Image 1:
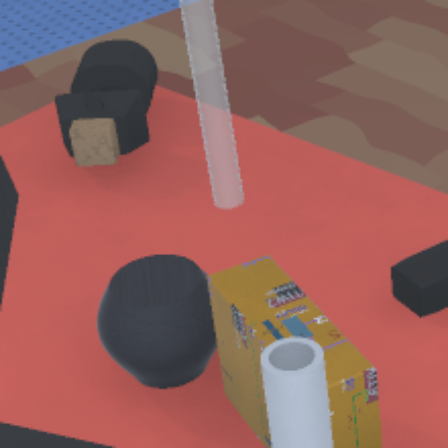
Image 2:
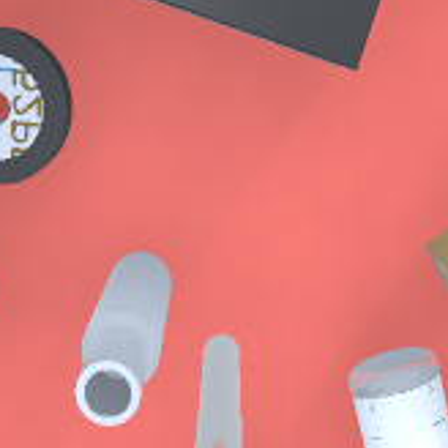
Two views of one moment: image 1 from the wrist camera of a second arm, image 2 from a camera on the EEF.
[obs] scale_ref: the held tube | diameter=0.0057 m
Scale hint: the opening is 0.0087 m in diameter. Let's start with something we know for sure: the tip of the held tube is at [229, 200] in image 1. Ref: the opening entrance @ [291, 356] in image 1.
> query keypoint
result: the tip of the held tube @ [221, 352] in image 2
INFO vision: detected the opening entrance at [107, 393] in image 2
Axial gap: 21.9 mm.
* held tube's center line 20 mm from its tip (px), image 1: [213, 108]
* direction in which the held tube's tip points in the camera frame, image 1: [0.09, 0.84, 0.53]
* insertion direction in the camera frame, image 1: [0.07, 0.85, 0.53]
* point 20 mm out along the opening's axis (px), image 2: [99, 422]
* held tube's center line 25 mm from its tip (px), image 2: [220, 385]
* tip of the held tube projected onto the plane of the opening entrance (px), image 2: [221, 325]
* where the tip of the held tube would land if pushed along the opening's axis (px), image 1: [242, 293]
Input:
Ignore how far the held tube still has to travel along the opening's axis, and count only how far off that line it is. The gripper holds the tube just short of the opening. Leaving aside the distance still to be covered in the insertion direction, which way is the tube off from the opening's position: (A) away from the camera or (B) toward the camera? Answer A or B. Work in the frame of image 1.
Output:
A
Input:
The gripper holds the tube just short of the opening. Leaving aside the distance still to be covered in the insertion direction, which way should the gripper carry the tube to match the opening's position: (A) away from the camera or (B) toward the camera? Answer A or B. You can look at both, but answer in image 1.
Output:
B
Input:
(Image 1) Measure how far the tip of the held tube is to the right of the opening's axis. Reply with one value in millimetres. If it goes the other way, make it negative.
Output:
-8.0
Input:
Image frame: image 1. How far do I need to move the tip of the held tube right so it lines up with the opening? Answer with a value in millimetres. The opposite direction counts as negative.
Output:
8.0
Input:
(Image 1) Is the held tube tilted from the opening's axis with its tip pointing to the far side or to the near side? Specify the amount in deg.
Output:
0°
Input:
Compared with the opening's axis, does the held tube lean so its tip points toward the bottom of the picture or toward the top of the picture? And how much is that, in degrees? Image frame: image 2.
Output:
down, 1°
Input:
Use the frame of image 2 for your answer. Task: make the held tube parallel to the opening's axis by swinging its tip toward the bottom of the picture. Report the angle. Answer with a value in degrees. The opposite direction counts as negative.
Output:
-1
